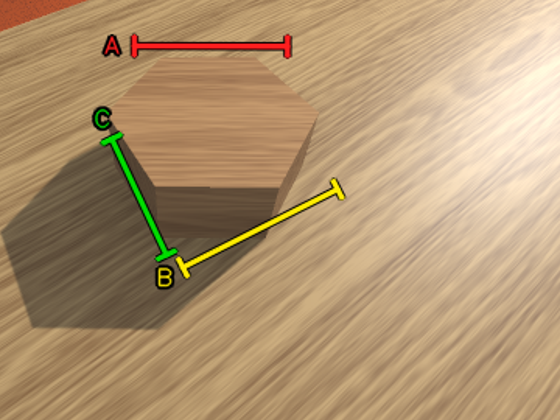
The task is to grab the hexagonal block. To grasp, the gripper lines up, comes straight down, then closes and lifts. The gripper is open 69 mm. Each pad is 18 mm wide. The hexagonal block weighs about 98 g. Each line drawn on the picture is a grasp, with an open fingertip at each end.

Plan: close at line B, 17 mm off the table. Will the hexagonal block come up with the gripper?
No
